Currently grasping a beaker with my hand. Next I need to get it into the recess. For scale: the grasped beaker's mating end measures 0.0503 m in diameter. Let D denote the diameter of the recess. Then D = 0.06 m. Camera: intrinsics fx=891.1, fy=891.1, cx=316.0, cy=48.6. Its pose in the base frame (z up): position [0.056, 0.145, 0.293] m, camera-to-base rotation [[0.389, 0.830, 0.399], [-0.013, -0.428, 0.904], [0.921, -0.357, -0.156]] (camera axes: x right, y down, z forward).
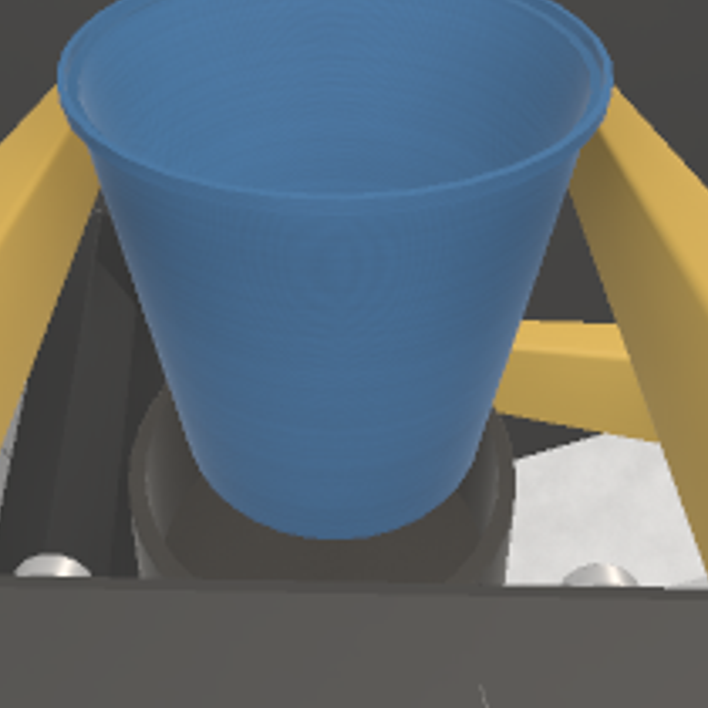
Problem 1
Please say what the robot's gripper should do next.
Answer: It's lined up and straight, so guide it straight in.

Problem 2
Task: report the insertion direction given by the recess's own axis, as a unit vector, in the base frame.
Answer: [0.92, 0.00, -0.38]

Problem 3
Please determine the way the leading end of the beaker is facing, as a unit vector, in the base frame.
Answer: [0.92, 0.00, -0.38]
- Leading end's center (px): (333, 405)
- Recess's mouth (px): (321, 448)
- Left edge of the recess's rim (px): (148, 448)
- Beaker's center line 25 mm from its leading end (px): (333, 291)
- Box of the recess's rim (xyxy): [145, 326, 497, 623]
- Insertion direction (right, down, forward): [0.01, 0.90, 0.43]
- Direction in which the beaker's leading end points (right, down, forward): [0.01, 0.90, 0.43]
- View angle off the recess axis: 40°
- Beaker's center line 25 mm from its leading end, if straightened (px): (333, 291)
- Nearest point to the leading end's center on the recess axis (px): (321, 421)
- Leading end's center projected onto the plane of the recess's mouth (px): (333, 432)
